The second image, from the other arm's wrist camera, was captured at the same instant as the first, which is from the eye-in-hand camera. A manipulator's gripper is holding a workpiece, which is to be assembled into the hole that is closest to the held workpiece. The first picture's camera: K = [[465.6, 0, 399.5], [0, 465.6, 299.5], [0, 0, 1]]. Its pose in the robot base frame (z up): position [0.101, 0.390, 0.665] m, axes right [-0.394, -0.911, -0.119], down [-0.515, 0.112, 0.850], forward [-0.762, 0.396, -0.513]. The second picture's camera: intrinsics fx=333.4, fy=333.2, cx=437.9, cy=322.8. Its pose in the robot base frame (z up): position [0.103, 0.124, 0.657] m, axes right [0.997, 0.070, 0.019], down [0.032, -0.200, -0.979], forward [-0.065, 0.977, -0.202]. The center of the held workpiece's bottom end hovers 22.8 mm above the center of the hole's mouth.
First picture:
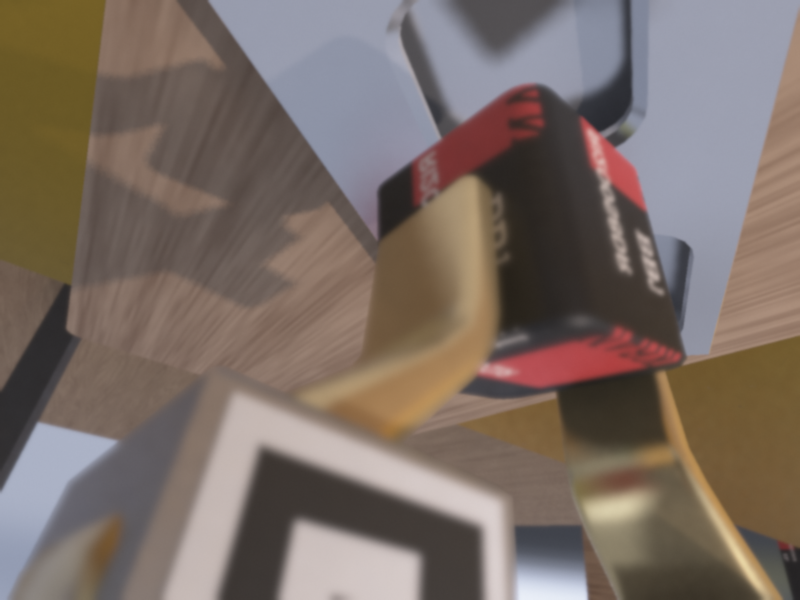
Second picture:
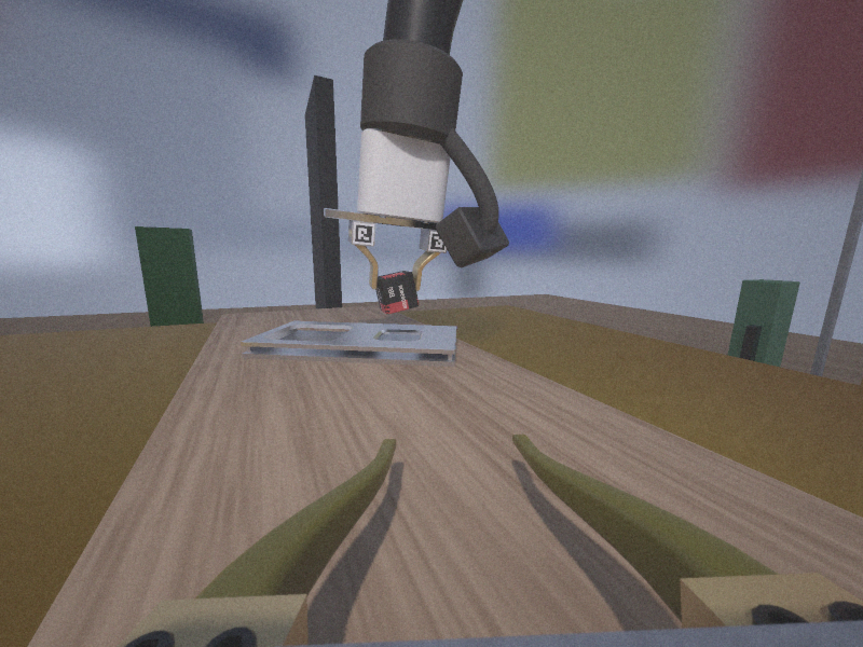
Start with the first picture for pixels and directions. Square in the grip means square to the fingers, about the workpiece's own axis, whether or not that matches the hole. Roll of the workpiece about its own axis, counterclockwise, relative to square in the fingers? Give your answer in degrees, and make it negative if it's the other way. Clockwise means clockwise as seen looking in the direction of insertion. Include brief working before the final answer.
Across its leading end, its midline runs from x=436, y=221 to x=592, y=131
Square in the fingers, that would run from x=437, y=222 to x=591, y=130
So it's rolled about 1° clockwise
So: -1
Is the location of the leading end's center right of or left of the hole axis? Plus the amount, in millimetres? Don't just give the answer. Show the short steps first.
Leading end at x=503, y=182, hole at x=519, y=84
Gap along the axis ≈ 22.8 mm
Pushed straight in, it lands at x=504, y=88
Its miss has a component of 15.0 px left
Scale that way ≈ 5.97 px/mm
Offset = 15.0 / 5.97 = 2.5 mm
So: 2.5 mm left
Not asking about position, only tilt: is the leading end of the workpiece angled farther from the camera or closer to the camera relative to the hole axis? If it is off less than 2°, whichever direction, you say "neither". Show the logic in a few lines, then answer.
If it were straight, the workpiece would be seen about 44° from end-on
It's seen about 55° from end-on
Its back end leans 55 - 44 = 11° farther from the camera, so its leading end points closer to the camera
So: closer
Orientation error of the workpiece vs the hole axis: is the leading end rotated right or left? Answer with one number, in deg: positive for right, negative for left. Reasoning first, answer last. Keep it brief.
Leading end at x=503, y=182
20 mm back along its center line: x=520, y=307
If it were straight, that would be at x=503, y=295
The difference has a component of 17.6 px right
At about 7.89 px/mm, that's 17.6 / 7.89 = 2.2 mm
Its back end leans asin(2.2 / 20) = 6° that way, so its leading end points left
So: -6
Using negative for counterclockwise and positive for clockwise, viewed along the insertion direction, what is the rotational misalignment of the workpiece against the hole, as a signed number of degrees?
-25°
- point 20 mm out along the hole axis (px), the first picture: x=521, y=165
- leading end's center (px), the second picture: x=399, y=308
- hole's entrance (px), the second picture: x=399, y=334
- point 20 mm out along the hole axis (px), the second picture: x=399, y=311
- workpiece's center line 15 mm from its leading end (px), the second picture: x=395, y=291
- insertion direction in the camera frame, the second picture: [-0.02, 0.98, 0.20]
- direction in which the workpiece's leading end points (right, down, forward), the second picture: [0.19, 0.95, 0.26]
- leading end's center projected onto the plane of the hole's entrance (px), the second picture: x=399, y=334
